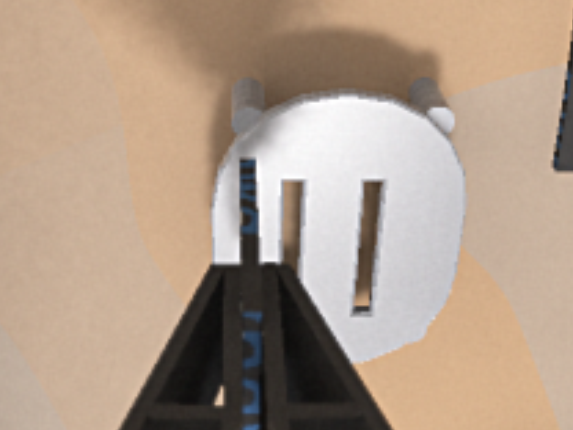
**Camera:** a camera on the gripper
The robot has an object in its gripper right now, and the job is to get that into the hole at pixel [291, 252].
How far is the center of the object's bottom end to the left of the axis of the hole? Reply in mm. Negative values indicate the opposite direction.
6.2
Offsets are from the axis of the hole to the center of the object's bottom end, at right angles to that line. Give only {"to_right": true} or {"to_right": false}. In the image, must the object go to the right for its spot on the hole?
{"to_right": true}
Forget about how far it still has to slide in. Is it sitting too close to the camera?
Yes
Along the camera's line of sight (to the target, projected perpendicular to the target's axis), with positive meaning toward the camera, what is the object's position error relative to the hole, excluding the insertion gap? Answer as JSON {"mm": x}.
{"mm": 10.5}
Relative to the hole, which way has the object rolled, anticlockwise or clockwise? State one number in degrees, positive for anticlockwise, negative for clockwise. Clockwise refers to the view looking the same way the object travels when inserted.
0
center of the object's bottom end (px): [246, 234]
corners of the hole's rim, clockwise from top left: [284, 182], [303, 182], [297, 315], [279, 315]
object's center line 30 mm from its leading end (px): [250, 384]
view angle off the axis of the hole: 35°
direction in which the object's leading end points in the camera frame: [0.00, -0.38, 0.92]
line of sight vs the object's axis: 34°
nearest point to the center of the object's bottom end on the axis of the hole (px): [295, 292]
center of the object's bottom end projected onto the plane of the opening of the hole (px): [245, 196]
